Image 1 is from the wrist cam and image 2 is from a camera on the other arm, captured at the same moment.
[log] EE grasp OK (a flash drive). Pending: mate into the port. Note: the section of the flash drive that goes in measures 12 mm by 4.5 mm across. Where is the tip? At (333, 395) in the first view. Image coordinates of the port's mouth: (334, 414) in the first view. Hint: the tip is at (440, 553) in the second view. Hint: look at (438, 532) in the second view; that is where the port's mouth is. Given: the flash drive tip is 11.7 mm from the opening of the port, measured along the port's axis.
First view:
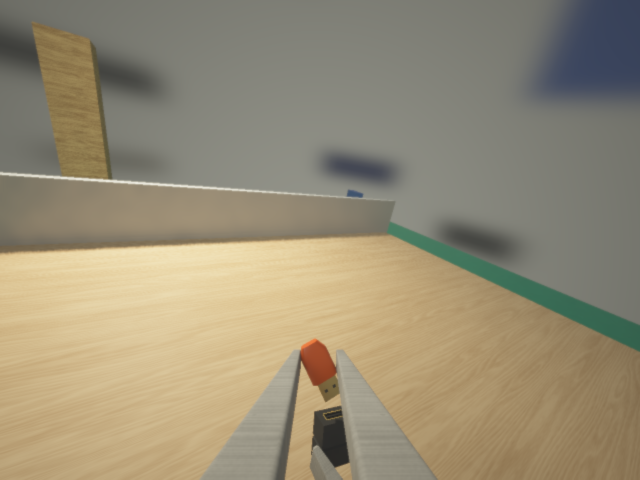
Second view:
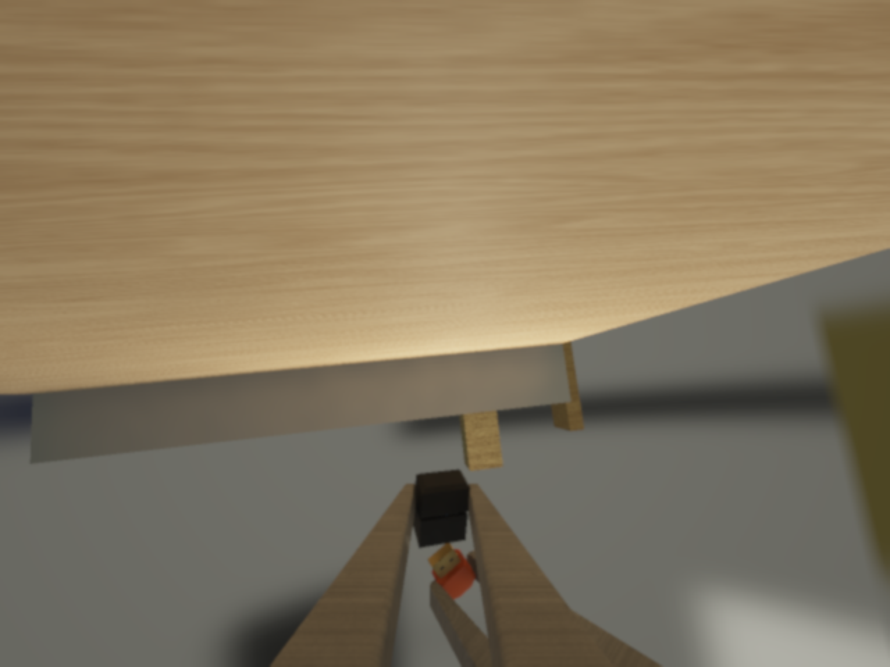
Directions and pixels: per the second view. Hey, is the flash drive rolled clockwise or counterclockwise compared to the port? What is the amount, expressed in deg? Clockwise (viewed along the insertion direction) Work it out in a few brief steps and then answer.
Across its tip, its midline runs from (429, 563) to (450, 544)
Matched to the port, that would run from (428, 560) to (452, 547)
So it's rolled about 13° clockwise
So: clockwise, 13°
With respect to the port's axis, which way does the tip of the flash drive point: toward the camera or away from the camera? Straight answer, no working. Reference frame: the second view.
toward
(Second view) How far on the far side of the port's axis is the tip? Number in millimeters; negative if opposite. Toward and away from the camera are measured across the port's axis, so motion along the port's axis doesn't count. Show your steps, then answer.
The second view: tip at (440, 553), port at (438, 532)
The first view: tip at (333, 395), port at (334, 414)
Let g be the gap along the axis, d the offset away from the second view's camera, and s the offset to the right in the second view
s ≈ 1.5 mm
In the second view it looks 8.3 mm out along the axis: 0.74 g - 0.67 d = 8.3
In the first view it looks 9.3 mm out along the axis: 0.84 g + 0.35 d - 0.42 s = 9.3
Solving: g = 11.6 mm, d = 0.5 mm
So: 0.5
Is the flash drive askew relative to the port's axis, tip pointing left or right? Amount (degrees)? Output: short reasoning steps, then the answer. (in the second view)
Tip at (440, 553)
30 mm back along its center line: (460, 582)
If it were straight, that would be at (436, 606)
The difference has a component of 22.8 px right
At about 2.08 px/mm, that's 22.8 / 2.08 = 11.0 mm
Its back end leans asin(11.0 / 30) = 22° that way, so its tip points left
So: left, 22°
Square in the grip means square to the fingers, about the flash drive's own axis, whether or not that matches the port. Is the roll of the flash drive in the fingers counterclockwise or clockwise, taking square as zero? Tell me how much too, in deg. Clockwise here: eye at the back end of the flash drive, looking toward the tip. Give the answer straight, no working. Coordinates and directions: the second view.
counterclockwise, 12°
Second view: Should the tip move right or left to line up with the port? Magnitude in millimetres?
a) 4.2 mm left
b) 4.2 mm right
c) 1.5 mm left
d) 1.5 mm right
c
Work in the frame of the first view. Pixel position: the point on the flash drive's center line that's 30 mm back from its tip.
(311, 349)
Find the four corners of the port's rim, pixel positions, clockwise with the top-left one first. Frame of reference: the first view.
(323, 414), (341, 410), (345, 415), (326, 419)
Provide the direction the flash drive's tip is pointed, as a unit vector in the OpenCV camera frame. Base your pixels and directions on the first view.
[0.43, 0.90, 0.00]
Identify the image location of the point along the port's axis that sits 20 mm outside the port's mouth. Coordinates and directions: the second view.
(435, 569)
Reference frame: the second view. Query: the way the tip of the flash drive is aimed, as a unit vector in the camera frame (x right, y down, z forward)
[-0.32, -0.79, -0.51]
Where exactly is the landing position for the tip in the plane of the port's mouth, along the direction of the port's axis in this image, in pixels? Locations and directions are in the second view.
(442, 531)
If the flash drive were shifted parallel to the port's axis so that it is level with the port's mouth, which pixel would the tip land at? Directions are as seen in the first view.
(332, 415)
